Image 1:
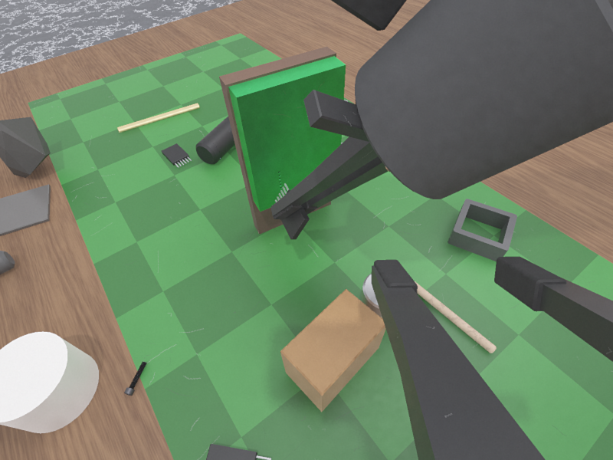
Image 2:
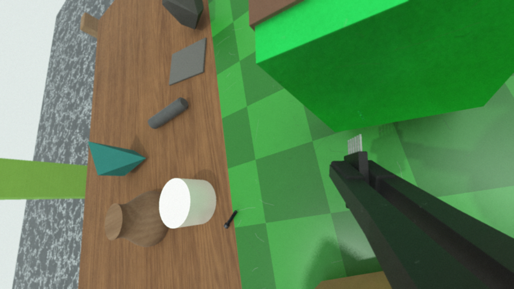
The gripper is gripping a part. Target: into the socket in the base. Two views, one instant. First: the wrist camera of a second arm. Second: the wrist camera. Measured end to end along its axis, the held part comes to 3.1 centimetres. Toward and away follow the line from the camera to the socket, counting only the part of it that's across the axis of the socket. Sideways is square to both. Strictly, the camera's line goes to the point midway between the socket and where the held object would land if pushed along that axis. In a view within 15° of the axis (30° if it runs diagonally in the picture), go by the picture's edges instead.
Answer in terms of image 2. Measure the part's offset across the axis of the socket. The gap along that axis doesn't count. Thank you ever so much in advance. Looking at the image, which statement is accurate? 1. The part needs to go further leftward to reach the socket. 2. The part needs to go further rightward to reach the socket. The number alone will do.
2
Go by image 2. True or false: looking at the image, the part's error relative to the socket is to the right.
False
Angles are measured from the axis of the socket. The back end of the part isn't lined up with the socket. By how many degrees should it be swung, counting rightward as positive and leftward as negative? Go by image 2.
+4.5°
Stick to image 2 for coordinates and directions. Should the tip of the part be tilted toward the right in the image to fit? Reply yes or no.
no
